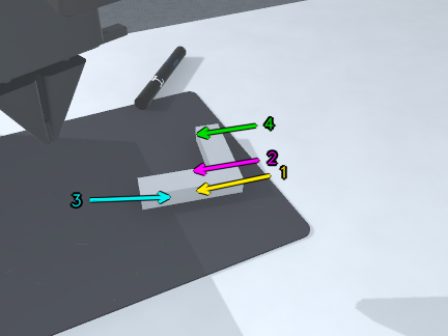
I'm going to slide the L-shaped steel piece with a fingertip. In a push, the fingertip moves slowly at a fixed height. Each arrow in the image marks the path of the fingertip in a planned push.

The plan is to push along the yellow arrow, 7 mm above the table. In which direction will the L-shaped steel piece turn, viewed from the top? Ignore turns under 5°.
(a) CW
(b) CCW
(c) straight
a
